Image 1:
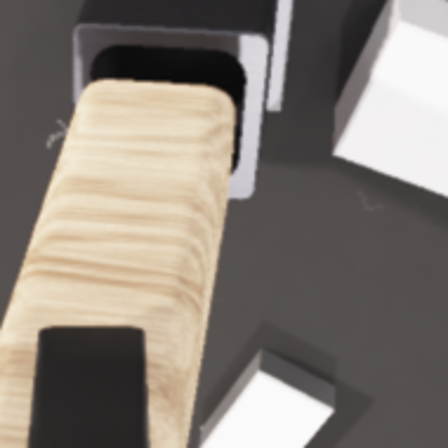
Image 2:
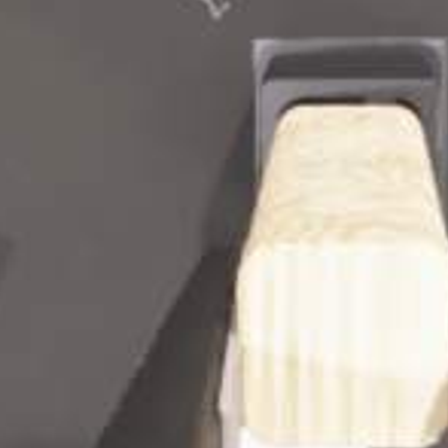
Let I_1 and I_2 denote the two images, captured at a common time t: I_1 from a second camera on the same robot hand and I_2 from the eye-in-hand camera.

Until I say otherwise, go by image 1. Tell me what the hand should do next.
It's lined up and straight, so push it straight in.
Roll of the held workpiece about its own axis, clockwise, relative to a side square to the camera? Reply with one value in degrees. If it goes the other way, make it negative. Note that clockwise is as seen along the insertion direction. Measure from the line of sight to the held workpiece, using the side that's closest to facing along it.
-10
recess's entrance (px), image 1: [166, 116]
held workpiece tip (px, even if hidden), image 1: [155, 148]
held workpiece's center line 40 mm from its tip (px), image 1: [113, 315]
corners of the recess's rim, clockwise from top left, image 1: [89, 42], [250, 51], [237, 185], [91, 173]
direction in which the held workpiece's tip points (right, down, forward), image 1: [0.23, -0.69, 0.69]
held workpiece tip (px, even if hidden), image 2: [348, 177]
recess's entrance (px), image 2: [349, 168]
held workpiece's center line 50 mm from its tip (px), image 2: [347, 255]
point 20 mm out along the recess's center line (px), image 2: [349, 194]
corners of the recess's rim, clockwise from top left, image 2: [275, 96], [422, 96], [421, 239], [277, 239]
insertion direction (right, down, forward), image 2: [0.00, -0.27, 0.96]
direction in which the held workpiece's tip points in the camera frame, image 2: [0.00, -0.27, 0.96]
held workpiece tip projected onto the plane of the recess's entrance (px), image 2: [348, 165]
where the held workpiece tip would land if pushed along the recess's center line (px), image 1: [163, 116]
